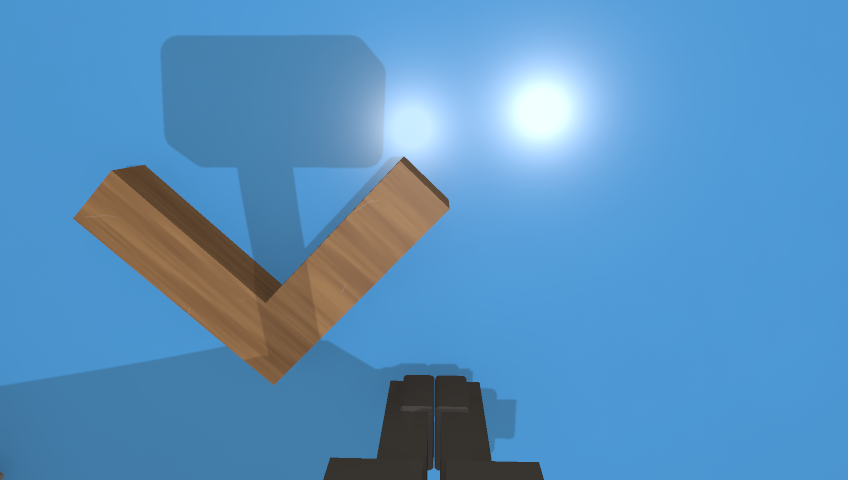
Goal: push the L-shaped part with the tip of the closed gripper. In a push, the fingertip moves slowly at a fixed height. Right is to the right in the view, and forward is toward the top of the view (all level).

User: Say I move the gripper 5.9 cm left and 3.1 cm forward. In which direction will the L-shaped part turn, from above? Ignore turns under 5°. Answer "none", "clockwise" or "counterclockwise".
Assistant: clockwise
